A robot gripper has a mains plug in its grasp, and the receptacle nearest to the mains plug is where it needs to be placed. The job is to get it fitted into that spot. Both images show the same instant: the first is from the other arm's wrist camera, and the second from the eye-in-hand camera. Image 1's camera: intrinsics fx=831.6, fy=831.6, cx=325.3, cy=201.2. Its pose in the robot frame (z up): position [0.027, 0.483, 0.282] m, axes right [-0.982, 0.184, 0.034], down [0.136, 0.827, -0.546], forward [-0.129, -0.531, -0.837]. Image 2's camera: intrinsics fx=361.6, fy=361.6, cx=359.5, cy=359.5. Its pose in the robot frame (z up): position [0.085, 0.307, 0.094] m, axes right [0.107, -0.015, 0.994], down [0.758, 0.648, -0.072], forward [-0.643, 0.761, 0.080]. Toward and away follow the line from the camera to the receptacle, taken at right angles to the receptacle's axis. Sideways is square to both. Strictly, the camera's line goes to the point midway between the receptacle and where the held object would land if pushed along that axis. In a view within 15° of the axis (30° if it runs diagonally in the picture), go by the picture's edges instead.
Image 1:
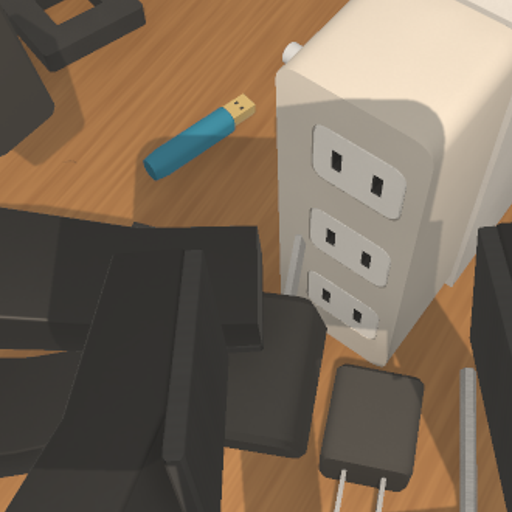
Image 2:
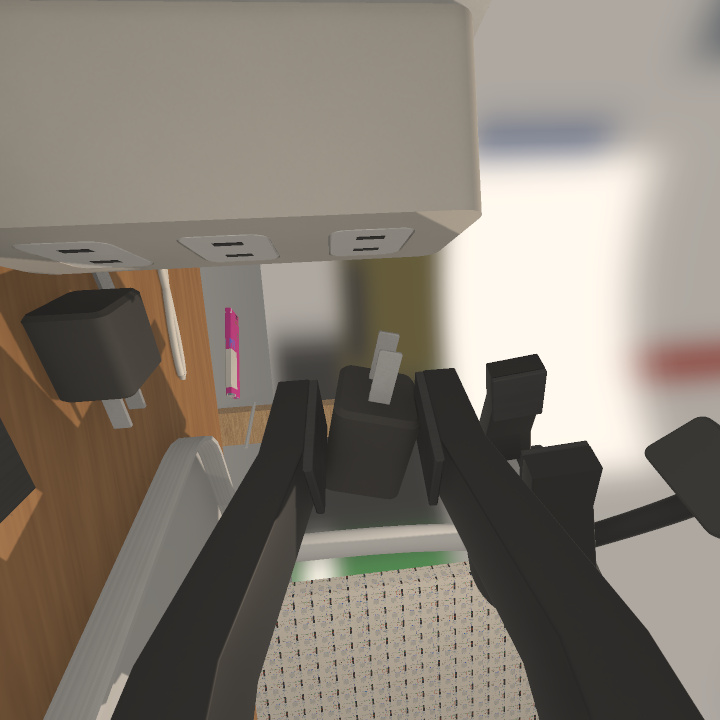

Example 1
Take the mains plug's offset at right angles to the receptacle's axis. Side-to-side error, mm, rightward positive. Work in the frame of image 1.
-5 mm
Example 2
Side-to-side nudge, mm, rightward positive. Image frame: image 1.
5 mm
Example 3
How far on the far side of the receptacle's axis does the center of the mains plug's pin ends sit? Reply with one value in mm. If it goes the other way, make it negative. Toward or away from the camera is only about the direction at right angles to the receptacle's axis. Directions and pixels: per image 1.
-3
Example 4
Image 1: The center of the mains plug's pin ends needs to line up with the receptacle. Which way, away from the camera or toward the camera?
away
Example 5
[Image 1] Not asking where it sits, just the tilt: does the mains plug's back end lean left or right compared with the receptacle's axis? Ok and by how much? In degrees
right, 29°
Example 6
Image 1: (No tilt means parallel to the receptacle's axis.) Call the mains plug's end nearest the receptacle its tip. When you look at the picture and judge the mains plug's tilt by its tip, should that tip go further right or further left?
The tip should go further right.
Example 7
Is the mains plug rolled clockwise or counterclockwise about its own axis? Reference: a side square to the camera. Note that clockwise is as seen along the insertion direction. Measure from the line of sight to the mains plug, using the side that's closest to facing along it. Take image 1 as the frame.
counterclockwise
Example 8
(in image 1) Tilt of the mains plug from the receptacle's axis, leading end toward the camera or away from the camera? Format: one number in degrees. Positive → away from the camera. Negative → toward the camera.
-3
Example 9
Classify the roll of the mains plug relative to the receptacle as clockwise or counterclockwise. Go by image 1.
counterclockwise
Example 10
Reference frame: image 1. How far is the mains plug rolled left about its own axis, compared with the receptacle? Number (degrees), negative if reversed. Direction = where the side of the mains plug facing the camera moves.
+5
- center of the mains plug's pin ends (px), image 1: x=275, y=235
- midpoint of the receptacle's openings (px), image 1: x=356, y=173
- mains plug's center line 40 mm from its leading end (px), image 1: x=241, y=403
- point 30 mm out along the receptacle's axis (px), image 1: x=285, y=255
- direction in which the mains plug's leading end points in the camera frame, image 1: [0.17, -0.92, 0.36]
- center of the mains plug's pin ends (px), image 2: x=390, y=341
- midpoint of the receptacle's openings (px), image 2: x=368, y=243
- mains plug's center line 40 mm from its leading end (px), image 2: x=364, y=445
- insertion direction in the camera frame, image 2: [-0.07, -1.00, -0.06]
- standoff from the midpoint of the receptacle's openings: 29 mm
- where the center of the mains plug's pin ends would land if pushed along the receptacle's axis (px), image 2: x=384, y=239
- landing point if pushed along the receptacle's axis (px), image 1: x=344, y=157
